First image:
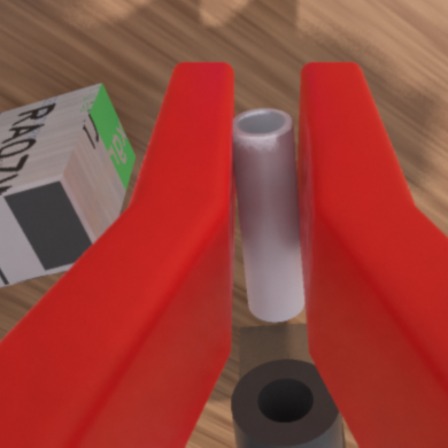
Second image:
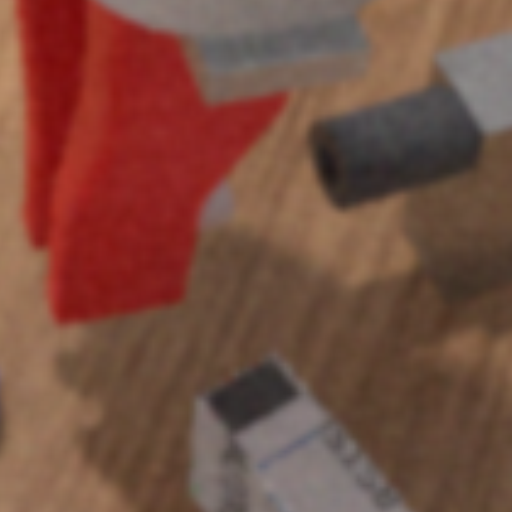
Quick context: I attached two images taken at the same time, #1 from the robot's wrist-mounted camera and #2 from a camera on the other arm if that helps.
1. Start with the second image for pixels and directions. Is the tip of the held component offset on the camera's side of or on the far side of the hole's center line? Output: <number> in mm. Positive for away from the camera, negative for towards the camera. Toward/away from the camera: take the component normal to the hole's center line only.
0

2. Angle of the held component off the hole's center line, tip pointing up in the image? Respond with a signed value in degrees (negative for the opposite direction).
0

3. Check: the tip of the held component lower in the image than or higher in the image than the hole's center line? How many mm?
0 mm
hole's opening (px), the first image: [285, 399]
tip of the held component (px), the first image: [276, 302]
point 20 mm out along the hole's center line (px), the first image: [277, 301]
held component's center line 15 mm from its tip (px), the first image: [269, 216]
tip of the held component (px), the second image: [225, 197]
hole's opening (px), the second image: [328, 166]
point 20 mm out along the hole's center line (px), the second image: [225, 197]
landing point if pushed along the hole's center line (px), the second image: [328, 166]
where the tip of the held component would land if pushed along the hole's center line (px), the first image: [284, 400]

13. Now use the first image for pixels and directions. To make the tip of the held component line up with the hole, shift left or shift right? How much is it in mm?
0 mm
